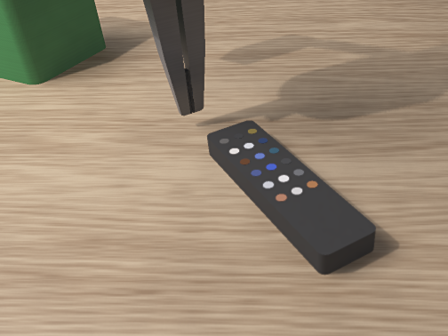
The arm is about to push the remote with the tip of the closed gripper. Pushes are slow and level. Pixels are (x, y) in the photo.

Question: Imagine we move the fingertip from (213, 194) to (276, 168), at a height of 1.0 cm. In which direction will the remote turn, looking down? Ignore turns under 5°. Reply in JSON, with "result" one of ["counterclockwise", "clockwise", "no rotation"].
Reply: {"result": "clockwise"}
